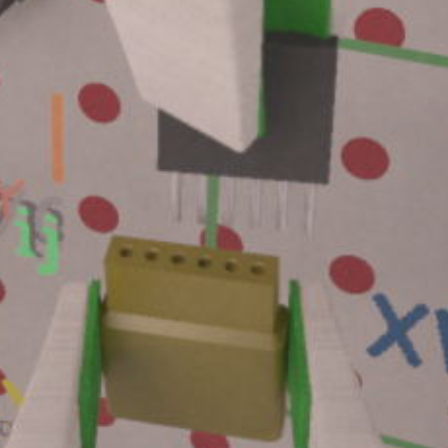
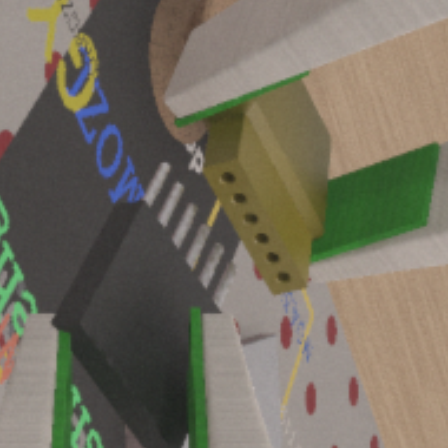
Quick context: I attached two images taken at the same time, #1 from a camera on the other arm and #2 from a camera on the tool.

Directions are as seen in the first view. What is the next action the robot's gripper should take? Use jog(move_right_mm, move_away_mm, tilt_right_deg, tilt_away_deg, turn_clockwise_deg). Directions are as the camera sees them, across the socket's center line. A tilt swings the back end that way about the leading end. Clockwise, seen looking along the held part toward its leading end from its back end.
jog(-6.6, -3.7, -3, -14, 4)
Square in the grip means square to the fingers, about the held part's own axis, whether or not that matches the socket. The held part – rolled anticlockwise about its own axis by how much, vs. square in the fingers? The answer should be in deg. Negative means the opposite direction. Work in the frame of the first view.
33
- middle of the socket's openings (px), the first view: (191, 259)
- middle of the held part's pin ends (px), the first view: (241, 225)
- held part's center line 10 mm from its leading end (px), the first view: (244, 158)
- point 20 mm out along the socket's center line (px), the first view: (187, 144)
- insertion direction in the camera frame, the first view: [0.03, 0.83, 0.55]
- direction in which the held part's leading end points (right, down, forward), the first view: [-0.02, 0.94, 0.34]
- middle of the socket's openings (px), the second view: (255, 229)
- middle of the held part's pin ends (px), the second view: (199, 217)
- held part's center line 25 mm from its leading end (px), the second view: (122, 375)
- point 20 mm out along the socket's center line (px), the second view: (238, 347)
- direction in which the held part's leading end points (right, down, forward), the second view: [0.38, -0.56, 0.74]
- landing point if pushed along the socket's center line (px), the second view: (201, 205)
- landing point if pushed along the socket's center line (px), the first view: (241, 237)
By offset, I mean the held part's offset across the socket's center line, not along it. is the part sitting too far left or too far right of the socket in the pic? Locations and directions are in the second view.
too far left
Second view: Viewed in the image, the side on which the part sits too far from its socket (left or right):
Left
